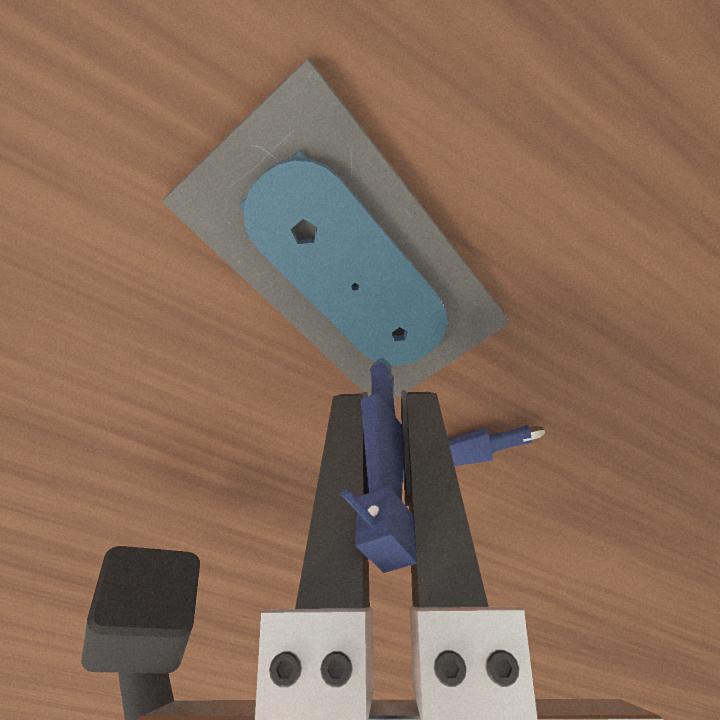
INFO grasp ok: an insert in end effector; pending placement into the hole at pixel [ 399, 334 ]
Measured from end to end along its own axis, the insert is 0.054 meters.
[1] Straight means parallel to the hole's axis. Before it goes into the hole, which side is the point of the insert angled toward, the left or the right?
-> It's angled toward the right.

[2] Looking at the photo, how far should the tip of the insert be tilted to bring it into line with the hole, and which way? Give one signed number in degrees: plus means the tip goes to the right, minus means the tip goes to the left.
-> -6°

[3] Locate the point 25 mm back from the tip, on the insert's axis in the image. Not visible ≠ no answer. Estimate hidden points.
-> [383, 432]

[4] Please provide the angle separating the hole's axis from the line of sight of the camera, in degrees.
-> 32

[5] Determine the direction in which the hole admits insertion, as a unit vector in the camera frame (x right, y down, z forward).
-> [-0.07, -0.56, 0.83]

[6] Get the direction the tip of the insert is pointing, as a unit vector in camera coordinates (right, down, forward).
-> [0.01, -0.63, 0.78]

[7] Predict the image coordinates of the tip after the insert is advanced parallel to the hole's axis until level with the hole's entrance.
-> [373, 318]

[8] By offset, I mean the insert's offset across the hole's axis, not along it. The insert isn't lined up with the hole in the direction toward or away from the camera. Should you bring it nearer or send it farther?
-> Farther

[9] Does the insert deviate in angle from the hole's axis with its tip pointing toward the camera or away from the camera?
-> toward

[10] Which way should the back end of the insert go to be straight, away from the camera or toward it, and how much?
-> Toward the camera, 4 degrees.

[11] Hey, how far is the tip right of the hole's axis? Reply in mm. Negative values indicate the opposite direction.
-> -6.3

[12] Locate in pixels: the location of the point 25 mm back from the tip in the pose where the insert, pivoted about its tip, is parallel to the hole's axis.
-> [393, 425]

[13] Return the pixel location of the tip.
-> [381, 361]

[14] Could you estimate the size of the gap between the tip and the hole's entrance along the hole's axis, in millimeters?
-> 22.2
